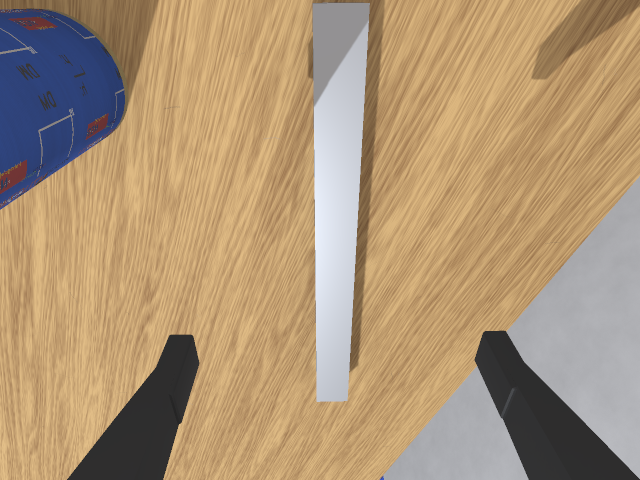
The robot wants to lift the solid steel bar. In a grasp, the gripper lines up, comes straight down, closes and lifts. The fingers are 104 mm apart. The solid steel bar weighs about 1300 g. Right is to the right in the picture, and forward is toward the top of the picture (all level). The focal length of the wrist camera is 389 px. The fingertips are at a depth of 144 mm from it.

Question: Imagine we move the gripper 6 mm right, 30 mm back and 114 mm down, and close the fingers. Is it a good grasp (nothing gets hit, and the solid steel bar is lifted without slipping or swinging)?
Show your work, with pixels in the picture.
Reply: Open fingertips: [255, 249] and [413, 248]
Their height above the table: 8 mm
Way in: clear.
The fingers overlap it by 17 mm from their tips.
Width at the pads: 24 mm
Once gripped, the pads press on it head-on.
Weight: about 1300 g
Center of mass: [334, 251], 1 mm horizontally from the middle of where it's gripped
The pads can hold that.
Answer: Yes
